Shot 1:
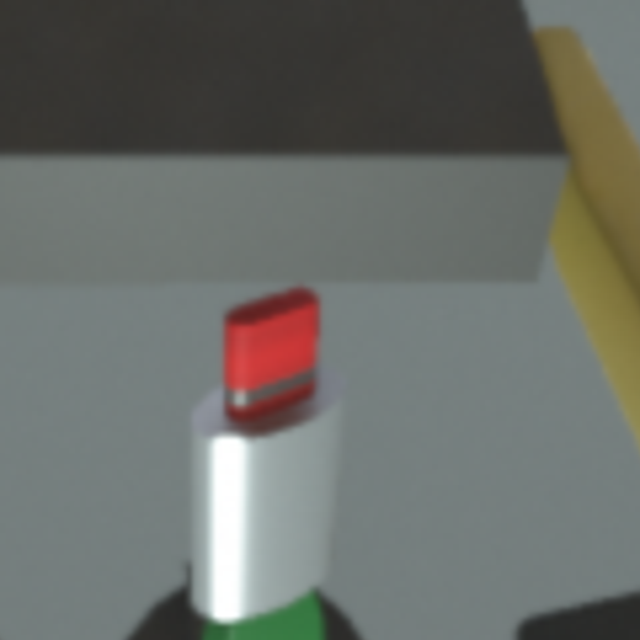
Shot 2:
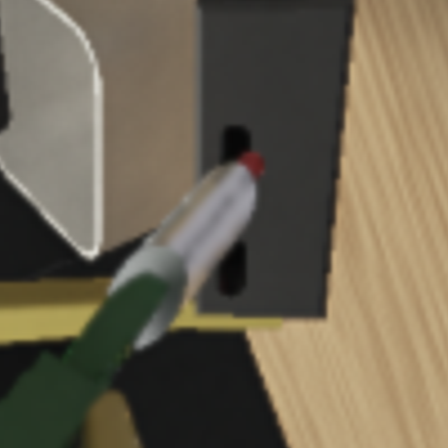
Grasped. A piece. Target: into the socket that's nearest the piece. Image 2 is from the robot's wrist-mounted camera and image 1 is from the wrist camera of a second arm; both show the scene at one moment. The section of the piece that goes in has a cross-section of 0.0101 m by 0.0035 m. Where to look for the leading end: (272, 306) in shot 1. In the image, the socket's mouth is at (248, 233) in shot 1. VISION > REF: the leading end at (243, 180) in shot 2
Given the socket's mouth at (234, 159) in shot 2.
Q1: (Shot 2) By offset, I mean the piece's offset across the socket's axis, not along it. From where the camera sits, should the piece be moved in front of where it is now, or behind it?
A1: behind
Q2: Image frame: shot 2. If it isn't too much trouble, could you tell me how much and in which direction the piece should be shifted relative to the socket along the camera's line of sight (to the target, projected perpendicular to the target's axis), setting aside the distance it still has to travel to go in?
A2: 2.7 mm away from the camera
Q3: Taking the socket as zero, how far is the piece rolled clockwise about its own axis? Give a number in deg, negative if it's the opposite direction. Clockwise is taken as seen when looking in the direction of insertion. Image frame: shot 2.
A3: 27.9
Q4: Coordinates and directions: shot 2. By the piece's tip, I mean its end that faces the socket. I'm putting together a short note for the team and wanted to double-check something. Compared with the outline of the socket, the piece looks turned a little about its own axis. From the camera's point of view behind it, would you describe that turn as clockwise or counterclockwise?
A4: Clockwise
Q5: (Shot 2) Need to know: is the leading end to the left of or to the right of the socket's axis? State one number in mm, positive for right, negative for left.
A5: 1.8
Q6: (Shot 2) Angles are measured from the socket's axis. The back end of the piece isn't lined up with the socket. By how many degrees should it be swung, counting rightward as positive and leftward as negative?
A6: +15.6°
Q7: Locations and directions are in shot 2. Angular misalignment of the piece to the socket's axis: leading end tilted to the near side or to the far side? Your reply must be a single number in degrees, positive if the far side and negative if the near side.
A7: -2.6
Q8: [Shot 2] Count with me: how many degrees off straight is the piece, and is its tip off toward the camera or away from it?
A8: 2.6 degrees, toward the camera.
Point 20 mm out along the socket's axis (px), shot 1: (247, 367)
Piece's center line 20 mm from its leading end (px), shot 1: (268, 464)
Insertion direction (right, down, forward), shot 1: [0.02, -0.76, -0.65]
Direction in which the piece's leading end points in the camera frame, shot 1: [0.02, -0.91, -0.42]
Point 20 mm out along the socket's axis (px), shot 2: (224, 216)
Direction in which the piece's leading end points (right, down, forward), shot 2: [0.47, -0.56, 0.68]
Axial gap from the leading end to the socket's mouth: 13.0 mm
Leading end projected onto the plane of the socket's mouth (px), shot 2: (248, 145)
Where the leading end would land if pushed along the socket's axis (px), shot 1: (275, 215)
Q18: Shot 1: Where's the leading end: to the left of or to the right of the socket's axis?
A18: Right
